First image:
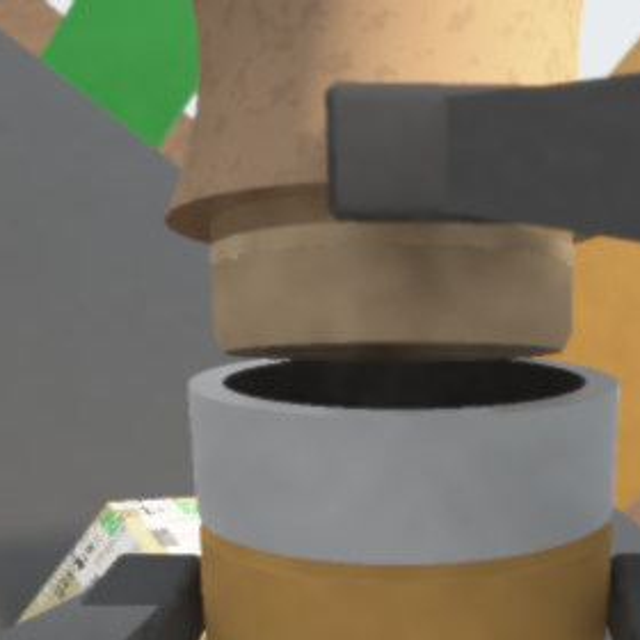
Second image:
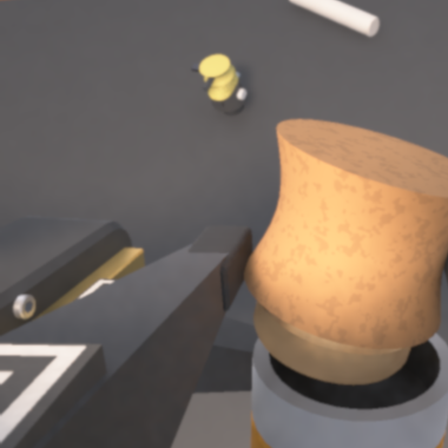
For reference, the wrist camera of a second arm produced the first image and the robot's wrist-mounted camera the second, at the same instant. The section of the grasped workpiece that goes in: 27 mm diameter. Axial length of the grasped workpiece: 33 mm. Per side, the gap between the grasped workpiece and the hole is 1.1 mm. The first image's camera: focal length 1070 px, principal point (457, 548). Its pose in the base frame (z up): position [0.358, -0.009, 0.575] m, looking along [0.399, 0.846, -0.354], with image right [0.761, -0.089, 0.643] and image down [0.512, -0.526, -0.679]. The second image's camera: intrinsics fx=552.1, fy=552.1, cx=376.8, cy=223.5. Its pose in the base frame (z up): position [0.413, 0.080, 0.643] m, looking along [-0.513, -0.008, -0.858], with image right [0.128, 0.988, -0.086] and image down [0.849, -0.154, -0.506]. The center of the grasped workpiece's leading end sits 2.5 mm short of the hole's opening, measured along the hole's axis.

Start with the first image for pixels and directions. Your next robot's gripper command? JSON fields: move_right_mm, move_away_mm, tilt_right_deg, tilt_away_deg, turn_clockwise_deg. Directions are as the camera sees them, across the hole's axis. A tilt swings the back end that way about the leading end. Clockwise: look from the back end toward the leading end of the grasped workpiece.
{"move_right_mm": 0.8, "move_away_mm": 4.5, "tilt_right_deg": 0, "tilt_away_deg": -11, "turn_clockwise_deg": 0}
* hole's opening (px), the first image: (405, 377)
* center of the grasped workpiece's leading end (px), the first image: (395, 353)
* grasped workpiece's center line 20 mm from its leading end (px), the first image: (391, 80)
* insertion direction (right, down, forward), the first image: [-0.01, 0.95, 0.30]
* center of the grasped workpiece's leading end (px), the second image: (330, 335)
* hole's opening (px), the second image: (355, 352)
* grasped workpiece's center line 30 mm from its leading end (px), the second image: (380, 171)
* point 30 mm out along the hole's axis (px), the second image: (372, 185)
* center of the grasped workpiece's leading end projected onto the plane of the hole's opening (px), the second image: (329, 348)
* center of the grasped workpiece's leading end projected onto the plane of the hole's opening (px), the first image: (395, 386)
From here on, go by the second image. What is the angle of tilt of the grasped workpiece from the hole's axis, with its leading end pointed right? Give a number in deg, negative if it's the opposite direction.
-11
